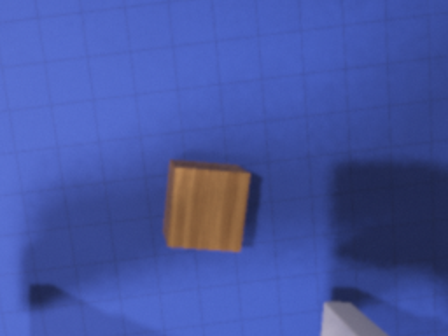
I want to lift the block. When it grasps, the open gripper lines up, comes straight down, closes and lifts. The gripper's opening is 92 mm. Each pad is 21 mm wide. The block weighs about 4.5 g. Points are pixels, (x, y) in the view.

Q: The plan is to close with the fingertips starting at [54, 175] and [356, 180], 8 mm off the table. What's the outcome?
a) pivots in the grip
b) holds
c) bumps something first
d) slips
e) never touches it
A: b
